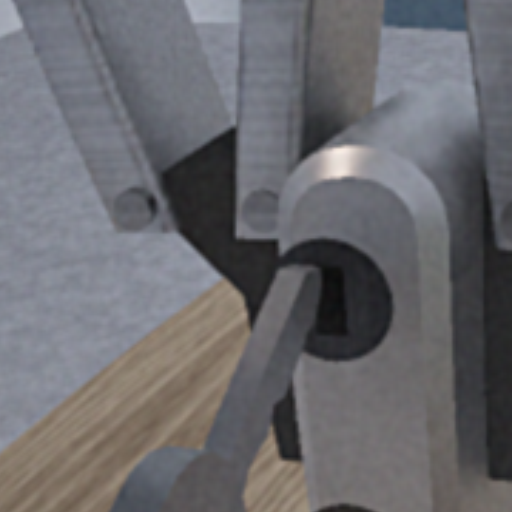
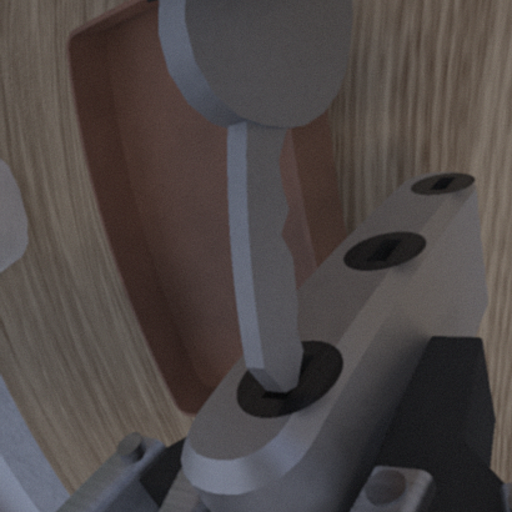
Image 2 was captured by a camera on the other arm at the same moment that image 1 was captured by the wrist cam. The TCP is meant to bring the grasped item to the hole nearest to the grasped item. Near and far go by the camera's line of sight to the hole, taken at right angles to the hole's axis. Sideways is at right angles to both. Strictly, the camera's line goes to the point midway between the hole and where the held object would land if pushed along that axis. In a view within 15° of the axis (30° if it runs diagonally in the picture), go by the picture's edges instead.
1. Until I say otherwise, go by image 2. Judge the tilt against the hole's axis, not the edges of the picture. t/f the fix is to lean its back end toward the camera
true

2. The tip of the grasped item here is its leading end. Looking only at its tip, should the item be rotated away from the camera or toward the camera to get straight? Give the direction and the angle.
Away from the camera, 16.5°

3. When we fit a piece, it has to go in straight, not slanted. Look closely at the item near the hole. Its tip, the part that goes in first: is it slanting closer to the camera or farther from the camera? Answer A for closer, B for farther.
A

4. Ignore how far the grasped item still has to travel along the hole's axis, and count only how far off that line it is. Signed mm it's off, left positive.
1.1 mm

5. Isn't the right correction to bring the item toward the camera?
No

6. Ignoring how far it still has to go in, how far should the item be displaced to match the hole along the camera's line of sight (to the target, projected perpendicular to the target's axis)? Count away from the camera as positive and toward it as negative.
+3.2 mm

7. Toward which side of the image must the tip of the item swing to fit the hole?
Right

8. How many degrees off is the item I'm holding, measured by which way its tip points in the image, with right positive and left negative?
-13.4°
